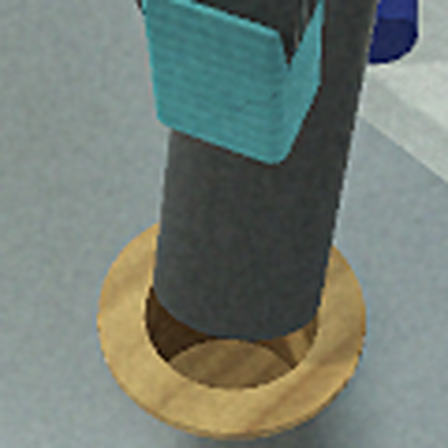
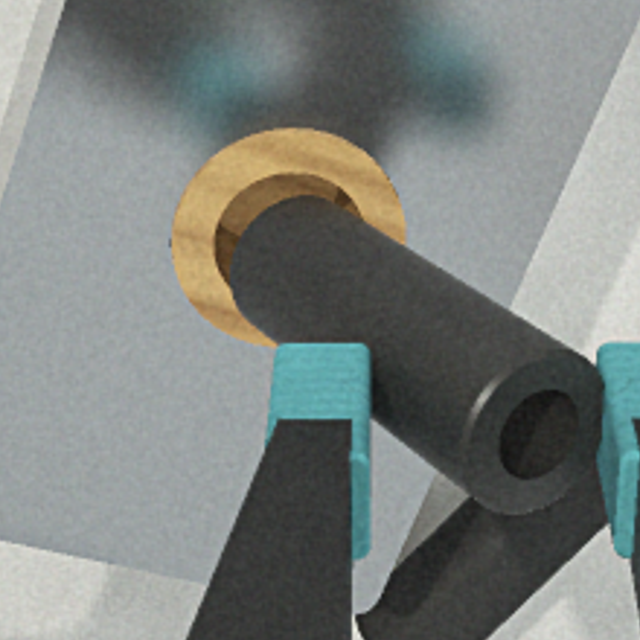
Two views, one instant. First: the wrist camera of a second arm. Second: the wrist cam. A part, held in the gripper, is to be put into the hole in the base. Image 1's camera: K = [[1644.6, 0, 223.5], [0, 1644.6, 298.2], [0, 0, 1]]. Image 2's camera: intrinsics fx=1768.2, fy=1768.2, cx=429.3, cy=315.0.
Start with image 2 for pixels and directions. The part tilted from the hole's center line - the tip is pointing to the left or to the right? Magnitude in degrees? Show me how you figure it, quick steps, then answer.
Tip at [296, 265]
30 mm back along its center line: [433, 361]
If it were straight, that would be at [333, 391]
The difference has a component of 105.1 px to the right
At about 9.79 px/mm, that's 105.1 / 9.79 = 10.7 mm
Its back end leans asin(10.7 / 30) = 21° that way, so its tip points to the left
Final answer: 21° left
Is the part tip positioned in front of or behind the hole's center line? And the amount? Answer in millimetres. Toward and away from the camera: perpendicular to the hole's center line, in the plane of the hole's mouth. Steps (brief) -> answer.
Image 2: tip at [296, 265], hole at [290, 243]
Image 1: tip at [237, 287], hole at [232, 313]
Let g be the gap along the axis, d the offset away from image 2's camera, and s the offset to the right in image 2
s ≈ -0.1 mm
In image 2 it looks 2.7 mm out along the axis: 0.43 g + 0.9 d = 2.7
In image 1 it looks 2.7 mm out along the axis: 0.53 g - 0.11 d + 0.84 s = 2.7
Solving: g = 5.3 mm, d = 0.4 mm
Final answer: 0.4 mm behind
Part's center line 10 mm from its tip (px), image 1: [249, 205]
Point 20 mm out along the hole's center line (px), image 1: [237, 200]
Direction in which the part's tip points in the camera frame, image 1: [-0.12, 0.79, 0.60]
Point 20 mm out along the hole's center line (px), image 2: [312, 319]
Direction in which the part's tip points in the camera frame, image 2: [-0.53, -0.35, 0.77]
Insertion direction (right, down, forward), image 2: [-0.19, -0.45, 0.87]
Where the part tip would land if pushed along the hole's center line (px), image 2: [290, 246]
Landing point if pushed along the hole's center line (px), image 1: [236, 314]
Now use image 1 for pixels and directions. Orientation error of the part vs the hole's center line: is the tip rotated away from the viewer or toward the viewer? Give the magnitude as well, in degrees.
21° toward
